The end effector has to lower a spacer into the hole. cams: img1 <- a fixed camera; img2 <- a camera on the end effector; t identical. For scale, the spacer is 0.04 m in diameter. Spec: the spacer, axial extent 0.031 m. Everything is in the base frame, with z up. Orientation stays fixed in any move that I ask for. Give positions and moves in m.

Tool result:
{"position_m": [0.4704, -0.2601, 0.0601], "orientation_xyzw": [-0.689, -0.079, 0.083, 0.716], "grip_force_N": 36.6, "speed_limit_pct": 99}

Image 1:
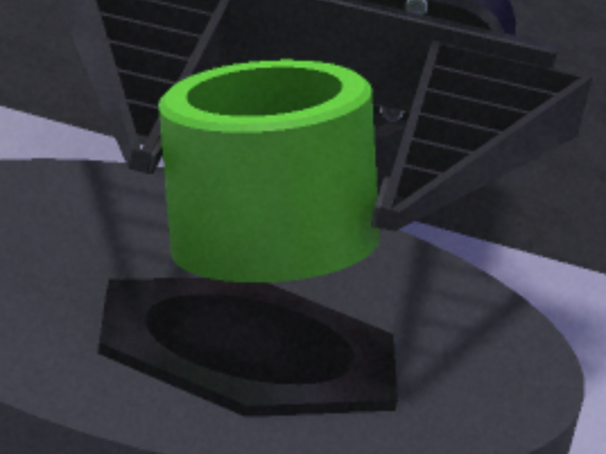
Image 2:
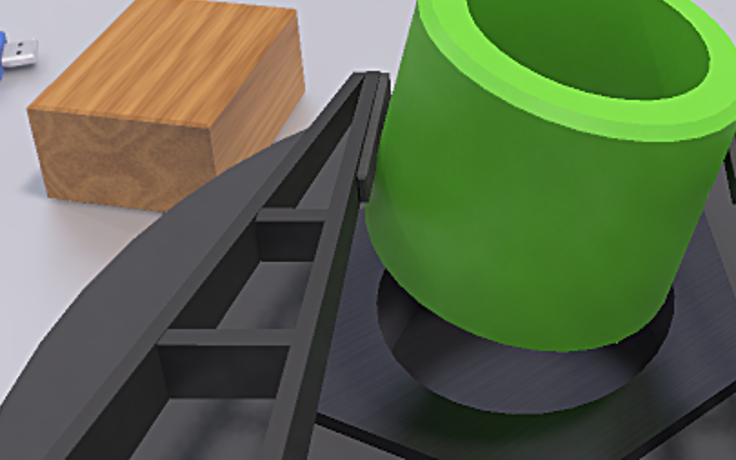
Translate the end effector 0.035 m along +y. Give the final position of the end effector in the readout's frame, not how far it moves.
[0.4704, -0.2251, 0.0601]
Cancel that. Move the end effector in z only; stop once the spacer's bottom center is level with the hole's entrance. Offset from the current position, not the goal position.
[0.0000, 0.0000, -0.0172]
